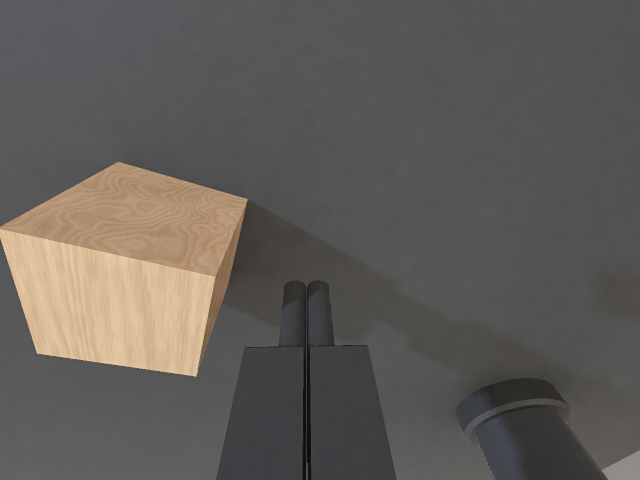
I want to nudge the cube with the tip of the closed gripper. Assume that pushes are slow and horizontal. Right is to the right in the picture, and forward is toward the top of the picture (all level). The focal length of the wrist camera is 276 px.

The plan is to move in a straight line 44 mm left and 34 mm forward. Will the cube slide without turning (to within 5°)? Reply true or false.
false

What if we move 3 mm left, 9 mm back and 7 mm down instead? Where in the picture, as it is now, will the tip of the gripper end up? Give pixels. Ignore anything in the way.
(301, 298)

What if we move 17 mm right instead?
(340, 294)

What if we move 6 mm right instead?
(317, 294)
